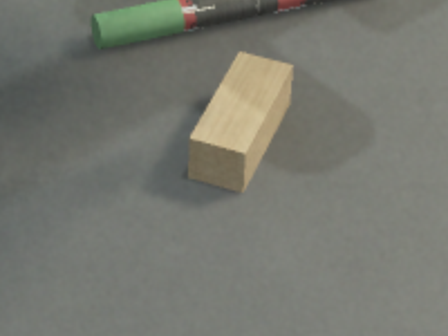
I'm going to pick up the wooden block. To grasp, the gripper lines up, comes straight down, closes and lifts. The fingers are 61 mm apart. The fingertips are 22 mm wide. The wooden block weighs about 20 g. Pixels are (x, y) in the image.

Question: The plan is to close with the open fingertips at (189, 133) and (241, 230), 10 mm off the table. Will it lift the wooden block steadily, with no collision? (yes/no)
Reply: no
